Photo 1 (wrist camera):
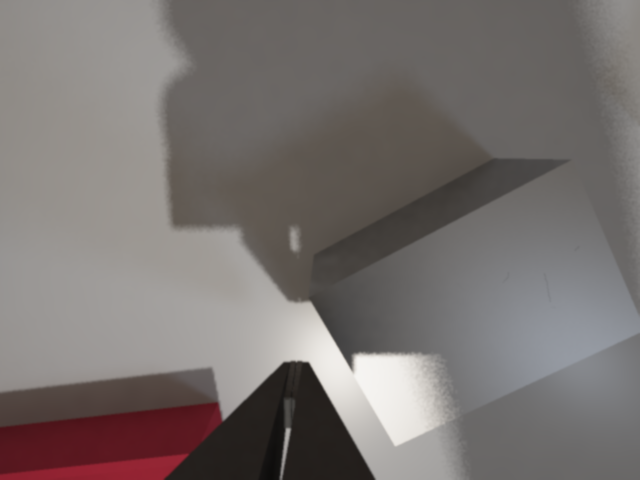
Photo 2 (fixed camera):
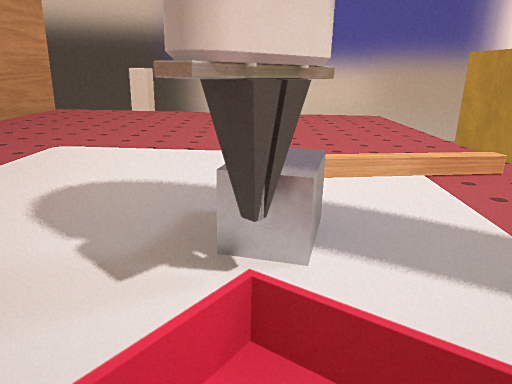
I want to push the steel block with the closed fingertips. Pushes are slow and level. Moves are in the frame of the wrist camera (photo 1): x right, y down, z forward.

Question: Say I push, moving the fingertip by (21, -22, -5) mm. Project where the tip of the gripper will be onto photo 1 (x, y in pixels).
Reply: (360, 310)

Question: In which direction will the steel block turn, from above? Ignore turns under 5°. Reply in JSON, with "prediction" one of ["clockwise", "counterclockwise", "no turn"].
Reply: {"prediction": "clockwise"}

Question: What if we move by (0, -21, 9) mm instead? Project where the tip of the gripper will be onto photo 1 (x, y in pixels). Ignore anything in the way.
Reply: (298, 304)

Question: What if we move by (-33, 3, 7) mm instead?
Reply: (203, 375)

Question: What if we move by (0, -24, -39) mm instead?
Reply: (287, 322)

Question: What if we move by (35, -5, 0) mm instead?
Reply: (401, 358)
